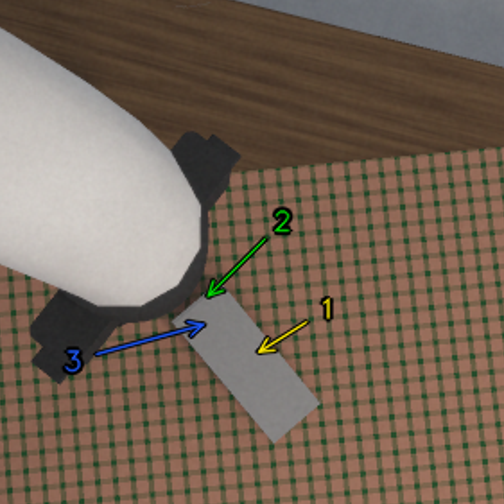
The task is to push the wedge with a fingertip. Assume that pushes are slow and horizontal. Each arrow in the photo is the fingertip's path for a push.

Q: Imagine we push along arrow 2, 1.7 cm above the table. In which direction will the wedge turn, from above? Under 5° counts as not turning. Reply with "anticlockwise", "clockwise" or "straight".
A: anticlockwise
